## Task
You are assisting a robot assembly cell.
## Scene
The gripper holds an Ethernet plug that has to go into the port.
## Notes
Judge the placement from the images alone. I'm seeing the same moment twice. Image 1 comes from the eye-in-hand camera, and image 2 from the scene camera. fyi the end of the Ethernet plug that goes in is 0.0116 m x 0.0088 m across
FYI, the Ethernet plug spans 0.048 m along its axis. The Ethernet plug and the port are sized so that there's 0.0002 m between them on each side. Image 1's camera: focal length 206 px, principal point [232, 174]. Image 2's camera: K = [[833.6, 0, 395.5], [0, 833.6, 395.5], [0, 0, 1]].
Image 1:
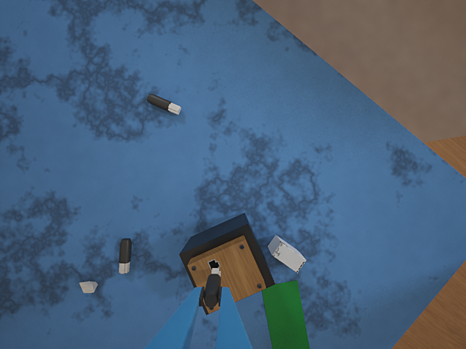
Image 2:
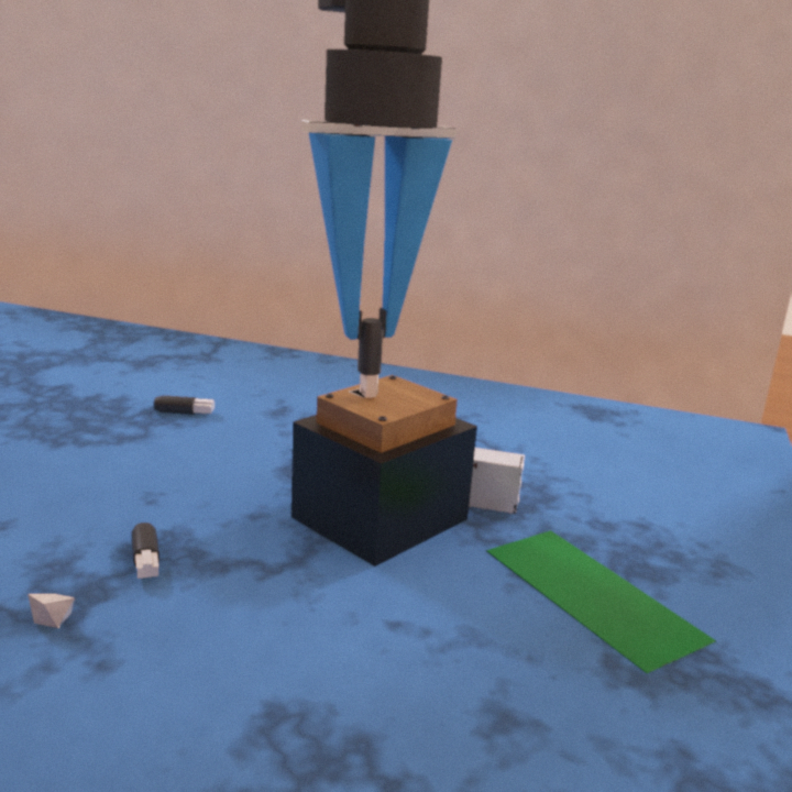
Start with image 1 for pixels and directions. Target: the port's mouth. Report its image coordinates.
[213, 266]

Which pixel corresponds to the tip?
[215, 273]

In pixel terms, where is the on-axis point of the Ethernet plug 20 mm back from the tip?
[213, 283]

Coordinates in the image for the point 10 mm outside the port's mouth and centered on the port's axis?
[212, 270]

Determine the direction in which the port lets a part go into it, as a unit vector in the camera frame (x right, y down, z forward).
[0.00, 0.00, 1.00]

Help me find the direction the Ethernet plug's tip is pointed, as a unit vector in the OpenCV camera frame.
[0.00, 0.00, 1.00]

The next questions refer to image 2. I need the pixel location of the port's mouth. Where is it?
[360, 393]

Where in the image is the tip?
[367, 394]

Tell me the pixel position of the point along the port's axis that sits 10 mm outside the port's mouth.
[361, 378]

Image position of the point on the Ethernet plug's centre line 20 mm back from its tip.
[369, 364]

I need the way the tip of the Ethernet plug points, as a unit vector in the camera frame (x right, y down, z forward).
[-0.06, 0.93, 0.35]

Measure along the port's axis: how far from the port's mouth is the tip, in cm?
0.2 cm

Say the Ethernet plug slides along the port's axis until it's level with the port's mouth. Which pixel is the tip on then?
[367, 396]

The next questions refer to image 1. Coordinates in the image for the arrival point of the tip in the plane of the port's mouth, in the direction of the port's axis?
[215, 272]

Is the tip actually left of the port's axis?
No

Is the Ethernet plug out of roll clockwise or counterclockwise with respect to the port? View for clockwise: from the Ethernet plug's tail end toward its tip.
Clockwise

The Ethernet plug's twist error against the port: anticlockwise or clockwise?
The twist error is clockwise.

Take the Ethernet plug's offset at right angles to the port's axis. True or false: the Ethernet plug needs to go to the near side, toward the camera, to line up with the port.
True
